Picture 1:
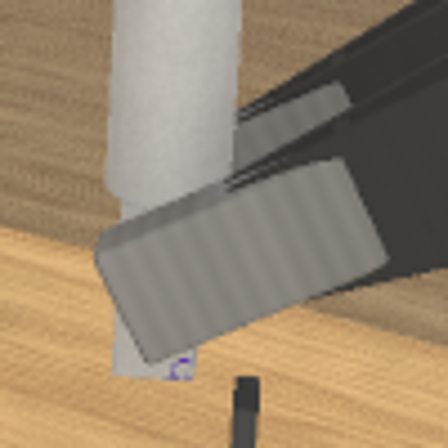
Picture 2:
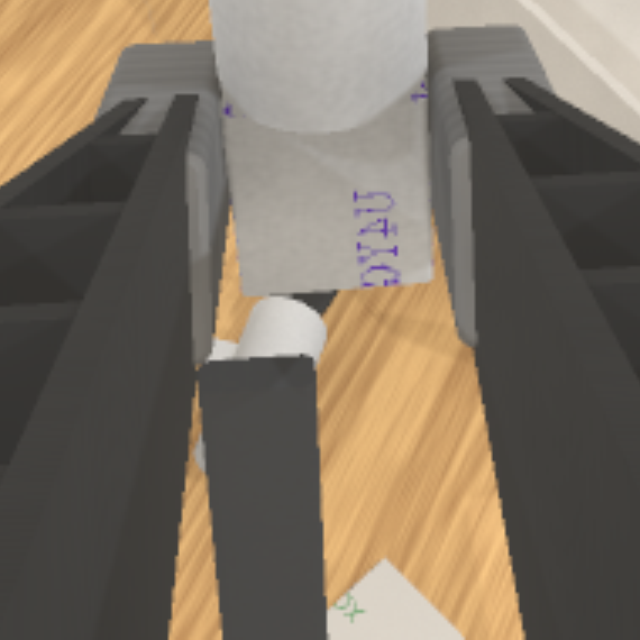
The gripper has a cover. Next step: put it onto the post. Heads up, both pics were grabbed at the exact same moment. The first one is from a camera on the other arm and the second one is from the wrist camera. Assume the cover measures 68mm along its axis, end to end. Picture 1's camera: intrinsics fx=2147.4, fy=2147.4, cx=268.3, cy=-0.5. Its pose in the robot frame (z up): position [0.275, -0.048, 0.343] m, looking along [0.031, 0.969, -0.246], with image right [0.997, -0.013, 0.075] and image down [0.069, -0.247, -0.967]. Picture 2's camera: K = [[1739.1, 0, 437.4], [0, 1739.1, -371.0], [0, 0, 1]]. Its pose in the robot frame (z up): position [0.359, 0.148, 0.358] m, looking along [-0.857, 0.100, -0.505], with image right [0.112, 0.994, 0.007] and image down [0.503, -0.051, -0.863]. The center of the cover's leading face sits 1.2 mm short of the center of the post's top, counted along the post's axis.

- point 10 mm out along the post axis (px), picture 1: (254, 297)
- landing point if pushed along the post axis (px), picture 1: (156, 361)
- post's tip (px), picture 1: (246, 393)
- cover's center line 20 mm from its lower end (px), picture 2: (321, 41)
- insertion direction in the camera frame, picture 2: [-0.01, 0.86, 0.51]
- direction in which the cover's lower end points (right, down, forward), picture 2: [0.02, 0.86, 0.50]
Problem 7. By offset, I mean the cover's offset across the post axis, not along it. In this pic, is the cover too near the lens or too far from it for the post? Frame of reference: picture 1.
Too far
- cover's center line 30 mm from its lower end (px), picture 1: (174, 64)
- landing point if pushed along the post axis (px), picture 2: (337, 257)
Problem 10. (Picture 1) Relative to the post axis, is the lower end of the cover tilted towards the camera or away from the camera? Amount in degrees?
away, 2°
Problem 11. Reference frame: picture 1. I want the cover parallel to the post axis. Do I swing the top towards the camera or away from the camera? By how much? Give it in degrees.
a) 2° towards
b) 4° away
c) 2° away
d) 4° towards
c
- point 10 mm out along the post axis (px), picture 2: (249, 274)
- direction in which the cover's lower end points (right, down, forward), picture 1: [-0.07, 0.96, 0.27]
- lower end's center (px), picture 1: (157, 350)
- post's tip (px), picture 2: (256, 373)
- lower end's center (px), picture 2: (336, 246)
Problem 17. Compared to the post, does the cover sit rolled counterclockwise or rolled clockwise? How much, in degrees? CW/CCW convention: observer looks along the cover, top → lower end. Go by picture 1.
0°
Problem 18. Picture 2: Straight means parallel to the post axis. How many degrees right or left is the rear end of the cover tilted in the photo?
2° left.
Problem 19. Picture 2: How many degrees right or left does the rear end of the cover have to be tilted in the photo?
2° right.
